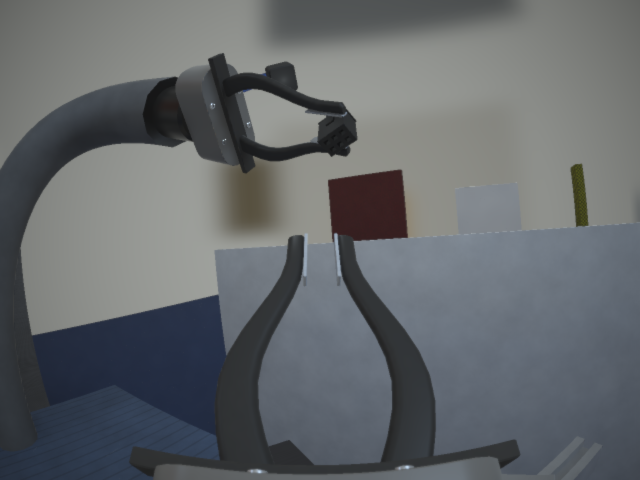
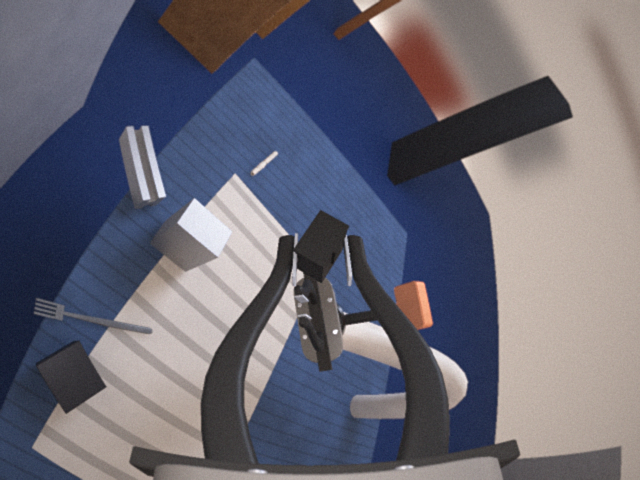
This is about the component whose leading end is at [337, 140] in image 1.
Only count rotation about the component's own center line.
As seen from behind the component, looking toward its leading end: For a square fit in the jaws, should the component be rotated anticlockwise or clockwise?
Anticlockwise
